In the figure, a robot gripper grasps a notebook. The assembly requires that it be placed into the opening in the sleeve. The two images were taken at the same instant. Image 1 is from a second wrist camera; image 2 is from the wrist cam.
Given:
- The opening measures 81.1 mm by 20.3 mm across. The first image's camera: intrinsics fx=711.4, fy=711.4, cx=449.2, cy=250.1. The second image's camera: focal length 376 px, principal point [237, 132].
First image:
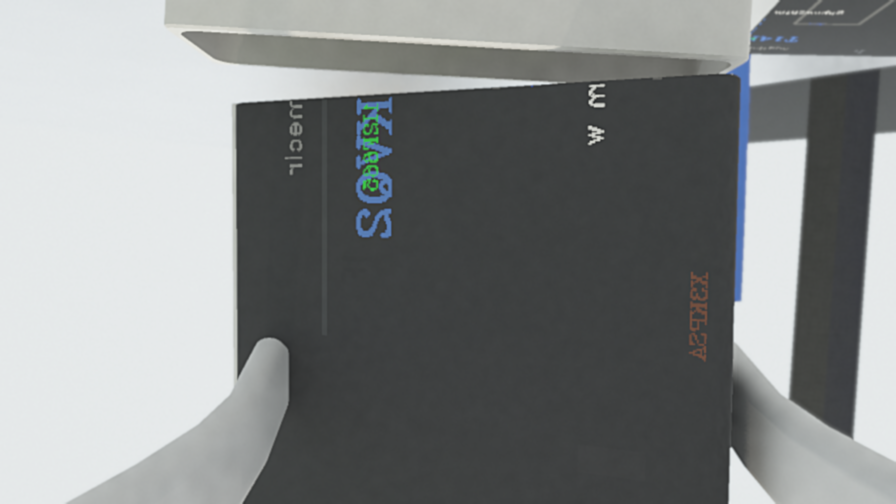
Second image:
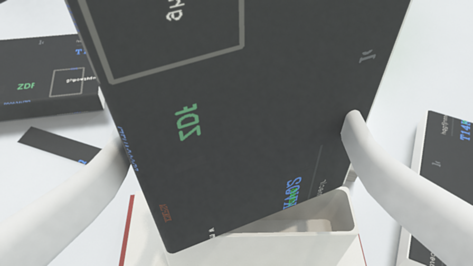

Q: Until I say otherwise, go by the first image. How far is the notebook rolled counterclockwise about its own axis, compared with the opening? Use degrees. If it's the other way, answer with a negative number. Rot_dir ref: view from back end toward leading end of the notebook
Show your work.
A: Across its leading end, its midline runs from [262, 110] to [740, 84]
Matched to the opening, that would run from [222, 97] to [720, 101]
So it's rolled about 21° counterclockwise
Answer: 21

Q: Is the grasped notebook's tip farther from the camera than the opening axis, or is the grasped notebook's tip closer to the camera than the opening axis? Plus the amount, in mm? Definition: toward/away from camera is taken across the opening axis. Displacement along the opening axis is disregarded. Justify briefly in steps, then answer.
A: The first image: leading end at [471, 99], opening at [455, 62]
The second image: leading end at [252, 199], opening at [258, 210]
Let g be the gap along the axis, d the offset away from the first image's camera, and s the offset to the right in the first image
s ≈ 2.9 mm
In the first image it looks 5.6 mm out along the axis: 0.97 g + 0.23 d = 5.6
In the second image it looks 4.1 mm out along the axis: 0.46 g + 0.87 d - 0.19 s = 4.1
Solving: g = 5.2 mm, d = 2.6 mm
Answer: Farther, 2.6 mm

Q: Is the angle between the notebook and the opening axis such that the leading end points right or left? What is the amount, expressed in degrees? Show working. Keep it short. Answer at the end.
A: Leading end at [471, 99]
50 mm back along its center line: [468, 405]
If it were straight, that would be at [453, 406]
The difference has a component of 14.6 px right
At about 6.1 px/mm, that's 14.6 / 6.1 = 2.4 mm
Its back end leans asin(2.4 / 50) = 3° that way, so its leading end points left
Answer: Left, 3 degrees

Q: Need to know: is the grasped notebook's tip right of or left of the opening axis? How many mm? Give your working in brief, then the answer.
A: Leading end at [471, 99], opening at [455, 62]
Gap along the axis ≈ 5.1 mm
Pushed straight in, it lands at [473, 67]
Its miss has a component of 17.9 px right
Scale that way ≈ 6.28 px/mm
Offset = 17.9 / 6.28 = 2.9 mm
Answer: Right, 2.9 mm

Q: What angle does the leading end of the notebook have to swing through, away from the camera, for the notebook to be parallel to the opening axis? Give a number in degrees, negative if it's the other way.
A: 1

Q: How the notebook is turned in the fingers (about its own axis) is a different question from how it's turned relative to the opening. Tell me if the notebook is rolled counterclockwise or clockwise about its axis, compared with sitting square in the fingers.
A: Counterclockwise
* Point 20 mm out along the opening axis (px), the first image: [448, 189]
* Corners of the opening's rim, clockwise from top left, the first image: [173, 29], [738, 61], [690, 89], [219, 63]
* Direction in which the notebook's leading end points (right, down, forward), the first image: [0.01, -1.00, -0.05]
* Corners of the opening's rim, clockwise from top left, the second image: [166, 191], [346, 189], [356, 231], [162, 234]
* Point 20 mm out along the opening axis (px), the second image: [262, 187]
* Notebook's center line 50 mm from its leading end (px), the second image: [254, 121]
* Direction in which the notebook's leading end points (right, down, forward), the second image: [0.02, 0.64, 0.77]
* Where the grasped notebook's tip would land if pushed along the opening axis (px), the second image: [251, 205]

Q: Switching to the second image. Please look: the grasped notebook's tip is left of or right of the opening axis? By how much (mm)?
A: Left, 3.3 mm
